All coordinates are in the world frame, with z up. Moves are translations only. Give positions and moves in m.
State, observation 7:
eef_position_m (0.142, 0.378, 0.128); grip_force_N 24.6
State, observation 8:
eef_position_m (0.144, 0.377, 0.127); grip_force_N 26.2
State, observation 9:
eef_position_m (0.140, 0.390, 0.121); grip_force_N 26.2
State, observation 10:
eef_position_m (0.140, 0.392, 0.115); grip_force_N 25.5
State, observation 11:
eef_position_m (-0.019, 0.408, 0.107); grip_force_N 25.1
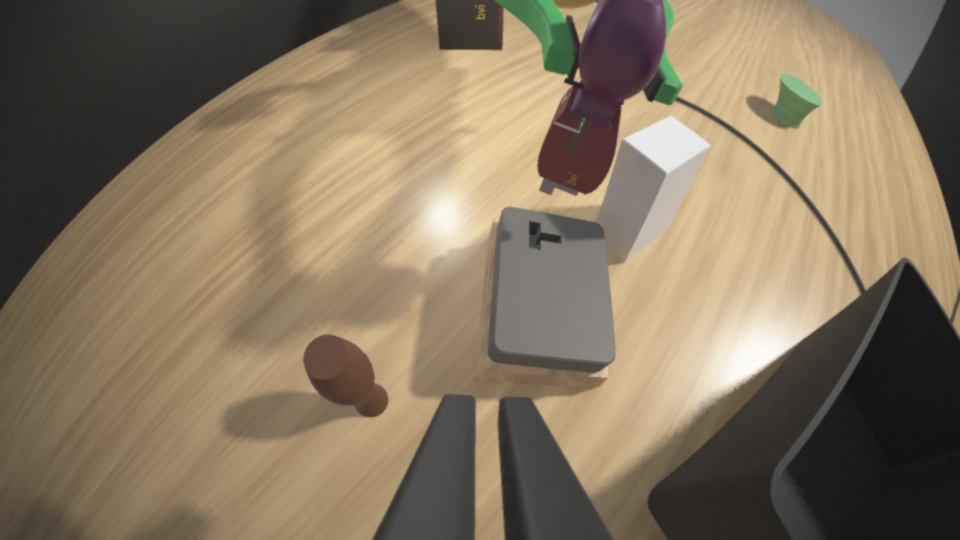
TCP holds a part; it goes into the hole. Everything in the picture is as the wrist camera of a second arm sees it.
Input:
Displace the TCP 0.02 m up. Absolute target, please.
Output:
(-0.019, 0.408, 0.127)
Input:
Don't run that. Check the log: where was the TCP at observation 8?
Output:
(0.144, 0.377, 0.127)
